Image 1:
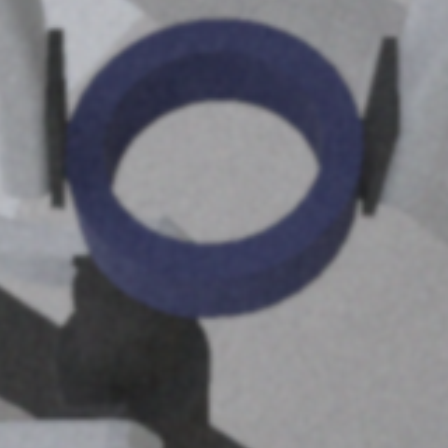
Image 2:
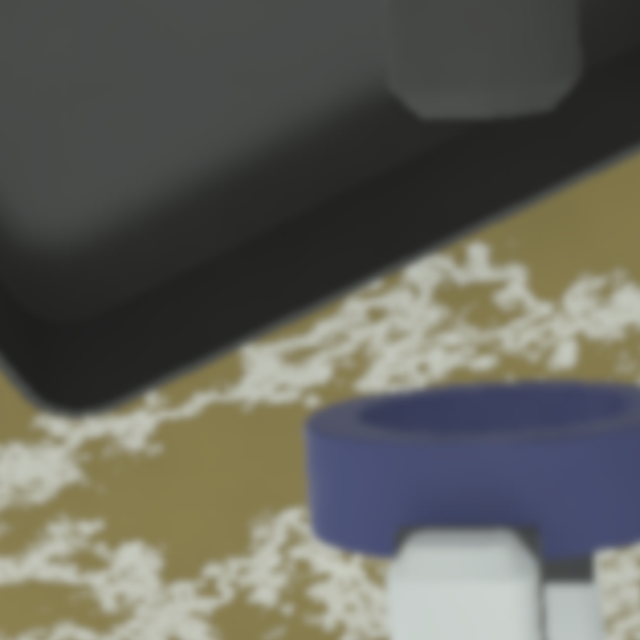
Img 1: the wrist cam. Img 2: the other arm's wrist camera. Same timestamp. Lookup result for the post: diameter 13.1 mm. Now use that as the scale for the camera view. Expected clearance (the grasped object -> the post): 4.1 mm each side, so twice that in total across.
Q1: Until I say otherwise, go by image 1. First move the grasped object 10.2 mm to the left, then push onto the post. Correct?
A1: Not yet. Tilt the grasped object's back end 4° to the right, pivoting on its leading end. Then make that move, and slide it straight on.
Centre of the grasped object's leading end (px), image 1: [216, 191]
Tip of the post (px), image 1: [125, 281]
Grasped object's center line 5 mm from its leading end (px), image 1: [214, 164]
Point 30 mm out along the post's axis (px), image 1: [113, 135]
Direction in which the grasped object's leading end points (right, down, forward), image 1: [0.10, 0.29, 0.95]
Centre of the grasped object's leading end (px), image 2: [496, 408]
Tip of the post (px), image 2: [486, 111]
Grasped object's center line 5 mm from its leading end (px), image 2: [499, 473]
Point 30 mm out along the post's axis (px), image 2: [511, 531]
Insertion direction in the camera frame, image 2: [-0.07, -0.97, -0.23]
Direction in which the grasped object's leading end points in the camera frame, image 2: [-0.06, -0.98, -0.17]
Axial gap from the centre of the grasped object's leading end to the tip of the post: 23.4 mm
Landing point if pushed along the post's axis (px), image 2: [477, 98]
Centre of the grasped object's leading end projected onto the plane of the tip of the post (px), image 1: [212, 299]
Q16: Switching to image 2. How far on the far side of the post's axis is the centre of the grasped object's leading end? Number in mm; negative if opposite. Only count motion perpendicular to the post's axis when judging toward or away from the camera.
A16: 10.6
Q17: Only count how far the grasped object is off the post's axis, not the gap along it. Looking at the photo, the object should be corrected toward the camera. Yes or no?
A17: Yes
